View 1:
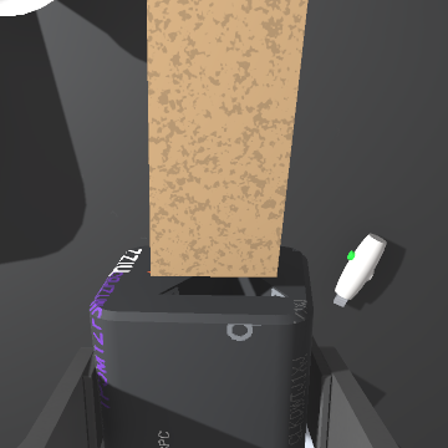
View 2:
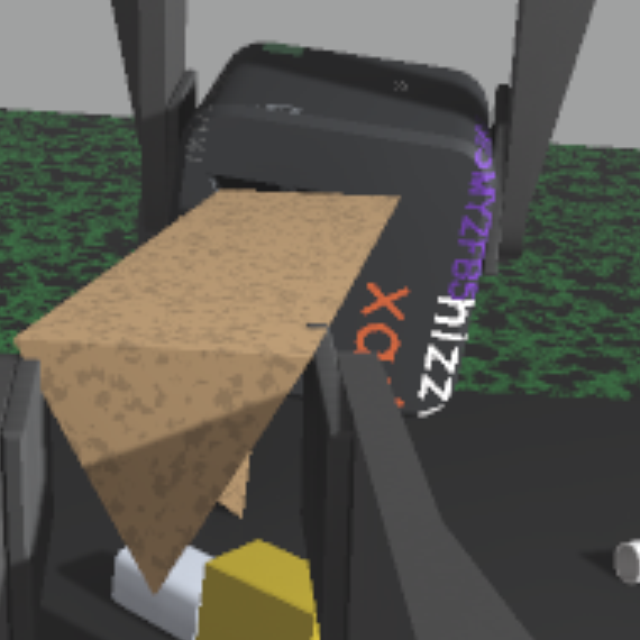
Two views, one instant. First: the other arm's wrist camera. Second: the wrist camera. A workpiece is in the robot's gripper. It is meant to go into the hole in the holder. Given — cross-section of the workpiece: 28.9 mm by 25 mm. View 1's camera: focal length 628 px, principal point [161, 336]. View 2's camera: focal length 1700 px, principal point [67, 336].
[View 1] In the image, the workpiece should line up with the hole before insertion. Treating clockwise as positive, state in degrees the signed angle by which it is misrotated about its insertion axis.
-8°

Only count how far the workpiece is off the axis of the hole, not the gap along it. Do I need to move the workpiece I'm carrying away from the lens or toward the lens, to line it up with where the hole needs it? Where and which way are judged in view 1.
I need to move it away from the lens.

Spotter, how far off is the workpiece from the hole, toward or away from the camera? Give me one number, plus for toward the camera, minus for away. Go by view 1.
+1.1 mm

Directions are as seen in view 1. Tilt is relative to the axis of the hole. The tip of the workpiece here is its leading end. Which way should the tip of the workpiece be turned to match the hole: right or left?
Right

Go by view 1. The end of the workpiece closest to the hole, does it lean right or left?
It leans left.

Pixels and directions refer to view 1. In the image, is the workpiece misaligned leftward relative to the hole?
Yes

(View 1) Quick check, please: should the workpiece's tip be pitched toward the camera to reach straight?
Yes

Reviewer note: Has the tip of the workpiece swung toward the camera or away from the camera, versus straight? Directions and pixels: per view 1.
The tip has swung 7° away from the camera.
